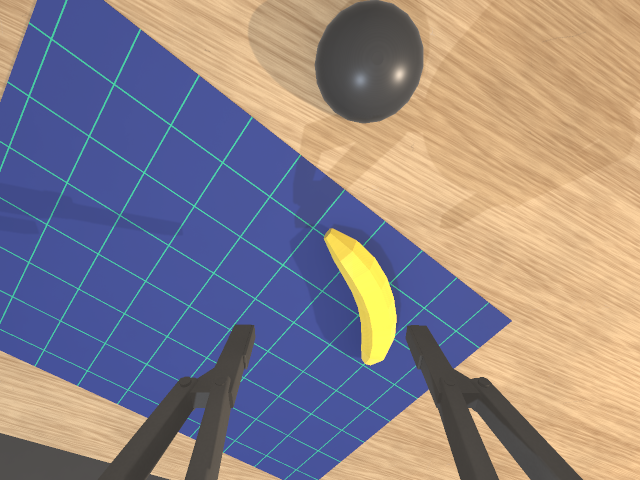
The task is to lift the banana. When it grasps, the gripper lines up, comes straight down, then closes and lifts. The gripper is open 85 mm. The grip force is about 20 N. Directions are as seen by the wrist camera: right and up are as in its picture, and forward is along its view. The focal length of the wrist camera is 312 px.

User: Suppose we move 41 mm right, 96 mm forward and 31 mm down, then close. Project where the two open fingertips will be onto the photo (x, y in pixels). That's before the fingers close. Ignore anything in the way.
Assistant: [325, 335] and [423, 335]

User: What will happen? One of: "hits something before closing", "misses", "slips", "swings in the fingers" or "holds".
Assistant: holds

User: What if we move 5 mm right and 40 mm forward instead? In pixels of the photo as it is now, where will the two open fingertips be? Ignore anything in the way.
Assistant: [274, 314] and [398, 315]

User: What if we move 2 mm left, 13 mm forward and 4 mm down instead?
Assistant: [256, 332] and [397, 332]

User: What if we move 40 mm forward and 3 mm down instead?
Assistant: [267, 317] and [390, 318]

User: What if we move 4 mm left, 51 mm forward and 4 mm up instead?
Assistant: [264, 304] and [381, 305]

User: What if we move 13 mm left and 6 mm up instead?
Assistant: [231, 319] and [382, 320]

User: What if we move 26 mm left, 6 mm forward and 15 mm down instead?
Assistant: [212, 354] and [359, 355]

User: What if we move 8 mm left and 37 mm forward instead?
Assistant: [255, 315] and [380, 315]

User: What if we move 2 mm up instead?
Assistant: [255, 328] and [406, 329]
